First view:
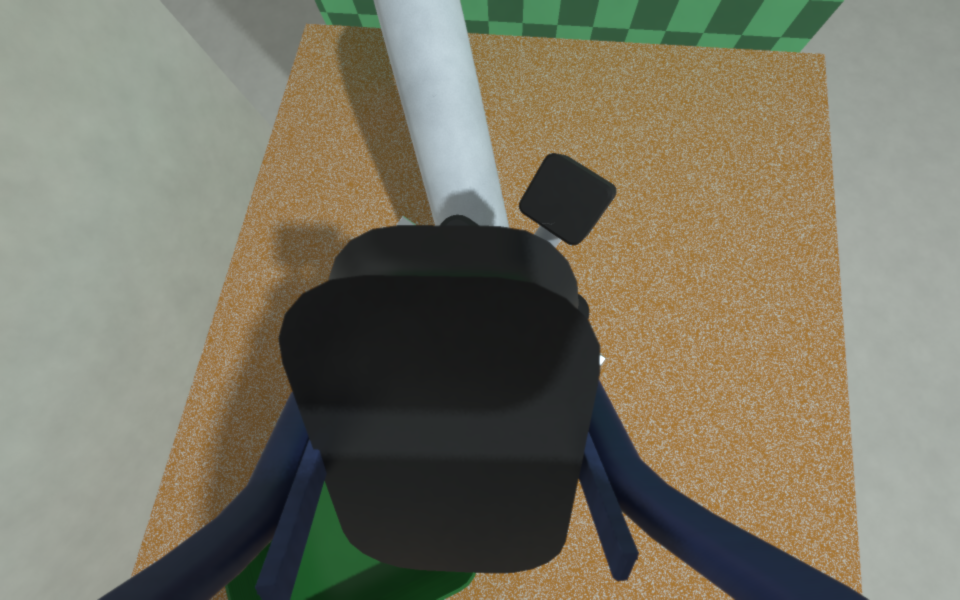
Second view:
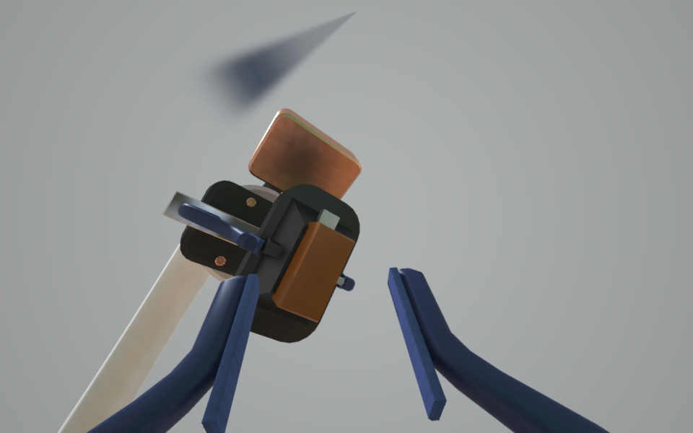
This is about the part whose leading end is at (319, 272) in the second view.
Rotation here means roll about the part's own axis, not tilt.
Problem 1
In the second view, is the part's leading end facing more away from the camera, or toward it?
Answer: Toward
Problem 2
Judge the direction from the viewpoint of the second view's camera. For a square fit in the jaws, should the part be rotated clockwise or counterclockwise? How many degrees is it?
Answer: 2° counterclockwise
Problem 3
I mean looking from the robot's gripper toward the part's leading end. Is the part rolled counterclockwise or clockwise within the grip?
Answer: Counterclockwise
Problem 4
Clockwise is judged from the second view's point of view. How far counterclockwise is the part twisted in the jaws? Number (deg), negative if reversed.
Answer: -2
